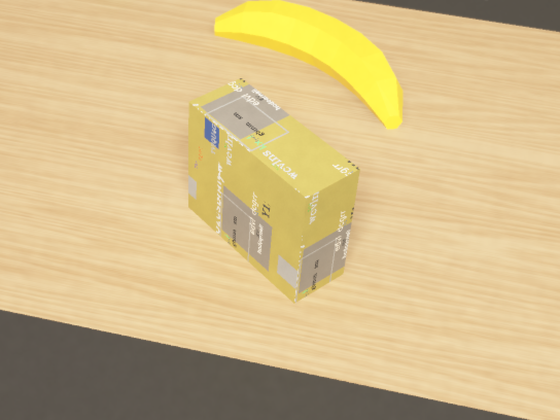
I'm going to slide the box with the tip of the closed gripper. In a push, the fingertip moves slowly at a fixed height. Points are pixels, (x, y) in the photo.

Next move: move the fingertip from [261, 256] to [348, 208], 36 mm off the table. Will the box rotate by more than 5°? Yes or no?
Yes
